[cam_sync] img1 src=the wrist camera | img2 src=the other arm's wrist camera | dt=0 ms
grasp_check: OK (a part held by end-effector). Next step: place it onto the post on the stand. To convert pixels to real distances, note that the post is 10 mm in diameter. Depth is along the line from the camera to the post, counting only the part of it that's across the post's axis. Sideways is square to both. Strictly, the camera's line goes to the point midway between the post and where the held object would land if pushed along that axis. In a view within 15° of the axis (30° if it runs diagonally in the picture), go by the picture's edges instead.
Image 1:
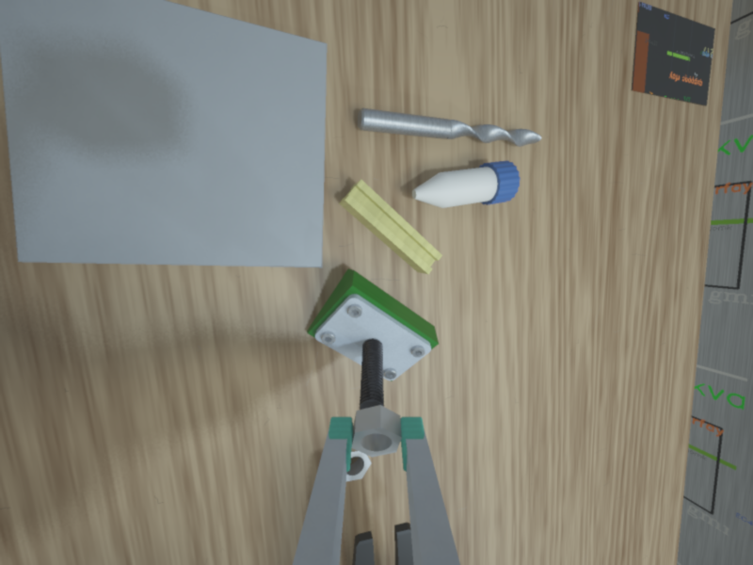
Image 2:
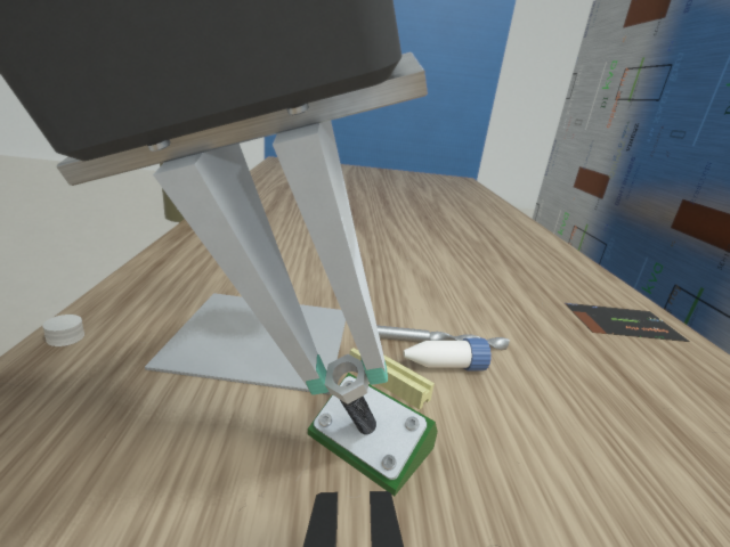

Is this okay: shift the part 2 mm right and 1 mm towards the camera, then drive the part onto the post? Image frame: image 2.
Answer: No. That move goes the wrong way. Move the part 2 mm left and 1 mm towards the camera. Then guide it straight on.

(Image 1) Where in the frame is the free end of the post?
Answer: [371, 408]

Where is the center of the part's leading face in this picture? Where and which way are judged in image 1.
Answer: [376, 420]

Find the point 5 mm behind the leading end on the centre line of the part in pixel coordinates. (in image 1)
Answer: [376, 433]

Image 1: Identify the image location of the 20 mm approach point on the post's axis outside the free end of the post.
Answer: [370, 462]

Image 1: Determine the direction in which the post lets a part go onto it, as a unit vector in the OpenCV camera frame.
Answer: [0.00, -0.53, 0.85]

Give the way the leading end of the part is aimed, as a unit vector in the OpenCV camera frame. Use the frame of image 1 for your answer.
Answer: [0.00, -0.53, 0.85]

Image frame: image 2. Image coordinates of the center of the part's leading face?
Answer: [350, 383]

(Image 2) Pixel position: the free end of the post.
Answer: [349, 394]

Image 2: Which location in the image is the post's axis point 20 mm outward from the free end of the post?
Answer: [337, 372]

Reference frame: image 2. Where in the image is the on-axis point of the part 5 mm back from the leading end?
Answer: [347, 377]

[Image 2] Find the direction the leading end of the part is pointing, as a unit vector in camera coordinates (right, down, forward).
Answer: [0.22, 0.64, 0.74]

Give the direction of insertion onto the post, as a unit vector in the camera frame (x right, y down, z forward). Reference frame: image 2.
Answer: [0.22, 0.64, 0.74]

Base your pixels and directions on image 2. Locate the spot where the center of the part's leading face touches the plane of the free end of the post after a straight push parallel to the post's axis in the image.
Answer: [353, 389]

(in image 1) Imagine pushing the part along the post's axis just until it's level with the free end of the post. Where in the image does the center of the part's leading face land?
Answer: [376, 405]
